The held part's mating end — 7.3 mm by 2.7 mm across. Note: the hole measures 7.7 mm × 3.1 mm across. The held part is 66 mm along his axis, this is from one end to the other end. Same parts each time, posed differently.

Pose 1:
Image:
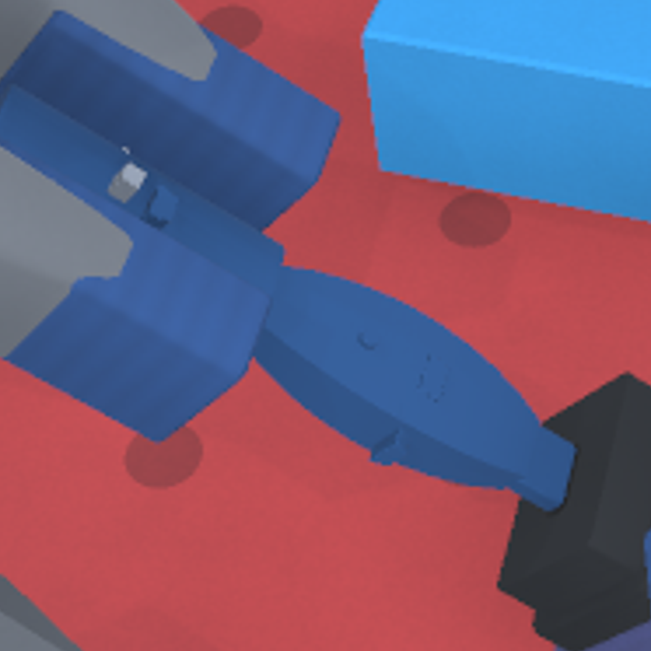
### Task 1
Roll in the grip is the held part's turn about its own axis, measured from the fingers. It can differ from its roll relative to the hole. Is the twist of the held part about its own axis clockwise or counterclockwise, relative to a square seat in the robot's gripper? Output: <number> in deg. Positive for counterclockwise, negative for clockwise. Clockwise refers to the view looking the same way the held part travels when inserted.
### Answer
0
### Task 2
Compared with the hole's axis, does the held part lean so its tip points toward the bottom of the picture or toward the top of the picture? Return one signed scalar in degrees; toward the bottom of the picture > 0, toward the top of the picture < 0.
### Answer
0
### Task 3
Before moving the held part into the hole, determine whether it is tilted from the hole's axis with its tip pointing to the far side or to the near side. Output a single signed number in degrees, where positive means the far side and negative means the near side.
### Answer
0
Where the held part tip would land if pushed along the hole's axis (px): [563, 479]
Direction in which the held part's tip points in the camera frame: [0.80, 0.50, 0.33]

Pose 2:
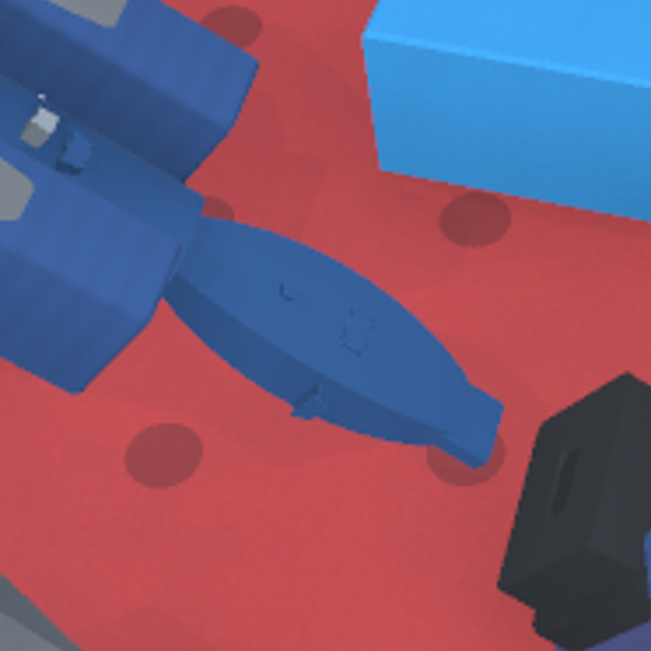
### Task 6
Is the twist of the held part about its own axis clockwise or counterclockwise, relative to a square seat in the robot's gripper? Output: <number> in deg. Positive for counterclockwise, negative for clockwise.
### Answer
0
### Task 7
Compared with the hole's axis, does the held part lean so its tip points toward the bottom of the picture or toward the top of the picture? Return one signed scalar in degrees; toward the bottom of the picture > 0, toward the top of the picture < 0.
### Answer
0
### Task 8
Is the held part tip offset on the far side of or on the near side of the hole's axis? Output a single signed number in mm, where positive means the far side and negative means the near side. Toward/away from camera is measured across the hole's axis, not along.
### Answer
-0.1
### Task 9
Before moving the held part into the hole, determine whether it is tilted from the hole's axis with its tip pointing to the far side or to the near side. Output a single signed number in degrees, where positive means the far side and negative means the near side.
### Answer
0
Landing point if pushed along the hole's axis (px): [563, 480]
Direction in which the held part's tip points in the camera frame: [0.80, 0.50, 0.33]

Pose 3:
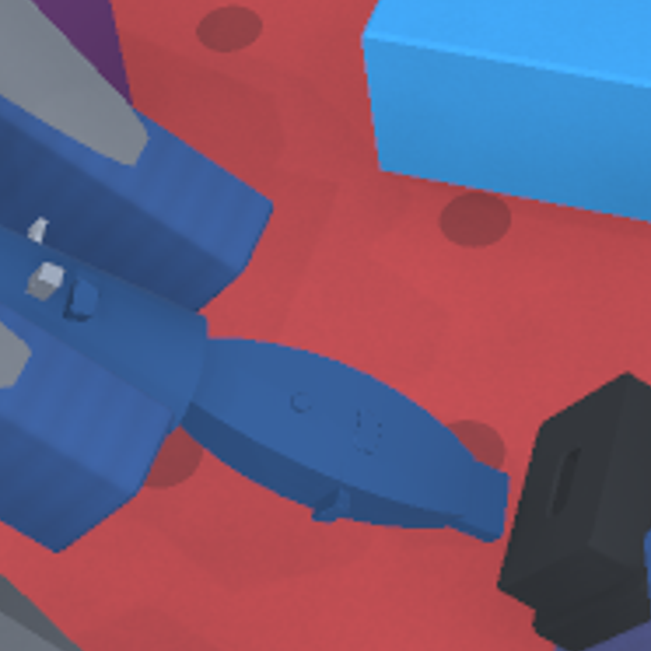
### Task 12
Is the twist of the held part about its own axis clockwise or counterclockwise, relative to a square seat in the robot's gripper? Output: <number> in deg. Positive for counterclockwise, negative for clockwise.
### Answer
0
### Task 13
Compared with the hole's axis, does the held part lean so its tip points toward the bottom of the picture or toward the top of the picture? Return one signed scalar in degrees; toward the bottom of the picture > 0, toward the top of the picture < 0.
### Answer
-6
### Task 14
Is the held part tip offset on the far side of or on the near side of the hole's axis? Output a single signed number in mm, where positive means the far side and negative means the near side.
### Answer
4.3
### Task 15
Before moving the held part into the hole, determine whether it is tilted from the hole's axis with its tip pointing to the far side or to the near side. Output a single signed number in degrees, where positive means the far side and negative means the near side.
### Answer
5
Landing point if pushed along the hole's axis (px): [519, 520]
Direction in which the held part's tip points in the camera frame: [0.81, 0.40, 0.43]

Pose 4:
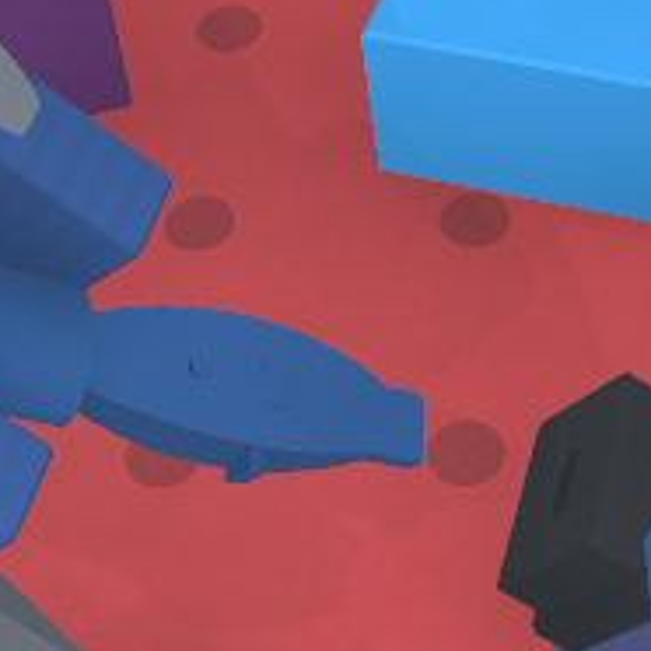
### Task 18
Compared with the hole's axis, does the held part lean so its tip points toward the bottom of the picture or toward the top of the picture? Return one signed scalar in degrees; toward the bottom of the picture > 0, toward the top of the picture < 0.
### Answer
-15
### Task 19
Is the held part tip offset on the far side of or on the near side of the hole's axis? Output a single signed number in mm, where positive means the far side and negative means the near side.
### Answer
-1.5
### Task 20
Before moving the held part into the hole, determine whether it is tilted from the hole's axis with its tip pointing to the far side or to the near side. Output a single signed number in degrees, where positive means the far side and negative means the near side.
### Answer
15
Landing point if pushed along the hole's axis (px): [552, 511]
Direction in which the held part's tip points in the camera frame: [0.79, 0.23, 0.57]

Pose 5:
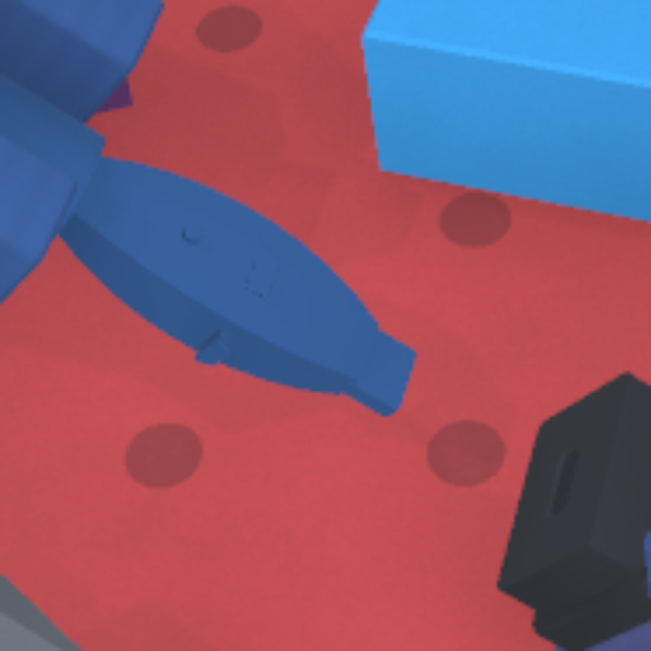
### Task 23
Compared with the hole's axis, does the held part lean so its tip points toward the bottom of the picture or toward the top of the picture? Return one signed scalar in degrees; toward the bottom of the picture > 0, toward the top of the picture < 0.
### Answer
0
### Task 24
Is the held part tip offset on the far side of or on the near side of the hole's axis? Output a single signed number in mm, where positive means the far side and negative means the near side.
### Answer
0.0
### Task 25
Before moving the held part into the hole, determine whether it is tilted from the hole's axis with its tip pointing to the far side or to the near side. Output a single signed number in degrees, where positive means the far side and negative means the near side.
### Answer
0
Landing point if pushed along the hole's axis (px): [563, 480]
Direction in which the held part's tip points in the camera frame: [0.80, 0.50, 0.33]

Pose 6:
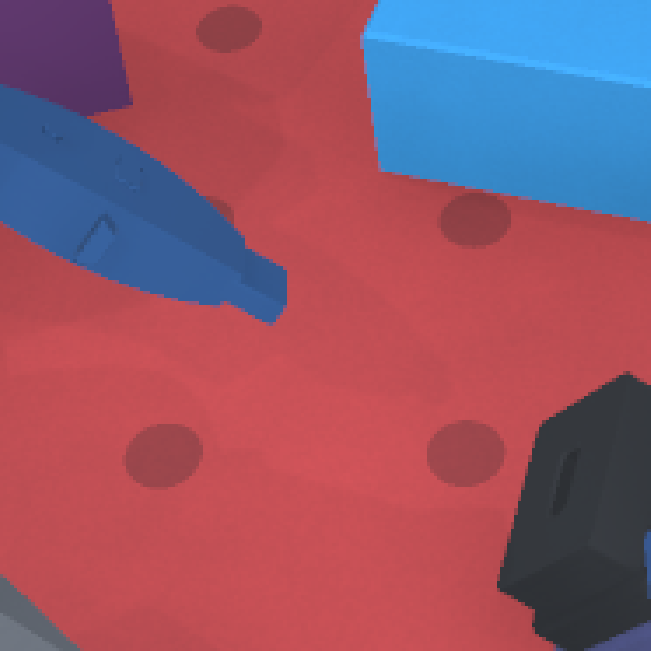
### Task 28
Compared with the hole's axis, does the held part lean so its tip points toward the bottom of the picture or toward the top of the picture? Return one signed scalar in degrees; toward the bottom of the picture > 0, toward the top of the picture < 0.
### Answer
-2
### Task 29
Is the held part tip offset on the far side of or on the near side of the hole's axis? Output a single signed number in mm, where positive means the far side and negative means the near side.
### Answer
-1.9
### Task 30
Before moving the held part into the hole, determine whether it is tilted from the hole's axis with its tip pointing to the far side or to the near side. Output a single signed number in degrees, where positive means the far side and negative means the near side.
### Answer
2
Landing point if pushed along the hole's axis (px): [576, 473]
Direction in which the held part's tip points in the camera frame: [0.81, 0.46, 0.37]

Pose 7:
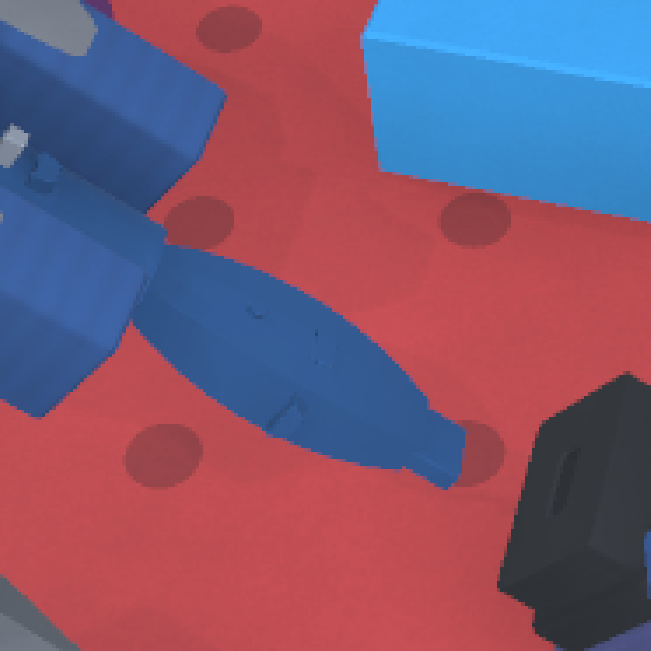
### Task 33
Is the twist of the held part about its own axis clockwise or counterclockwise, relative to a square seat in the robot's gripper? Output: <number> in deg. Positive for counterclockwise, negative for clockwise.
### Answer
15
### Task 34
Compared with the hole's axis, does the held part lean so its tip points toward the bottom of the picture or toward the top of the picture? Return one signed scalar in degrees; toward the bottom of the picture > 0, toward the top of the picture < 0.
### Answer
0
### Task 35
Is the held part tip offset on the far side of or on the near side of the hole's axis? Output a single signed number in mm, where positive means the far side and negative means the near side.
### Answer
2.4
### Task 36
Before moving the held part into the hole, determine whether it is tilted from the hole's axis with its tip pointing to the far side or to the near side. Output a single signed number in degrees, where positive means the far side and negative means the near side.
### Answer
0
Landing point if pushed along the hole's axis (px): [536, 506]
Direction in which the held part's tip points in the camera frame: [0.80, 0.50, 0.33]

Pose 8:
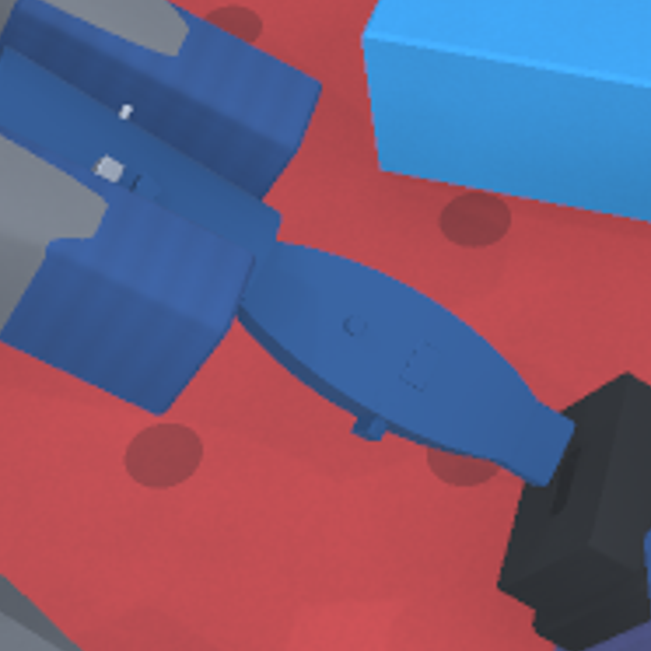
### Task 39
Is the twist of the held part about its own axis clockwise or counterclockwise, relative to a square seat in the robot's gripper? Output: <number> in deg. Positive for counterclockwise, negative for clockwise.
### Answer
-25
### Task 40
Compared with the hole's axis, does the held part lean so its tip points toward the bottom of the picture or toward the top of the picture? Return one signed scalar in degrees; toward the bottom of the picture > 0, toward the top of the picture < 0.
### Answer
0
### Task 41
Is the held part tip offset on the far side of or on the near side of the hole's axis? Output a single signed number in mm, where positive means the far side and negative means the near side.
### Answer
-1.1
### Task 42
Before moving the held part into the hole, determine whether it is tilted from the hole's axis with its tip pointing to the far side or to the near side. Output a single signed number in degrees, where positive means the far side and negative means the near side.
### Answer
0
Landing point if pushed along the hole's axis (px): [576, 467]
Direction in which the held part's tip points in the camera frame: [0.80, 0.50, 0.33]
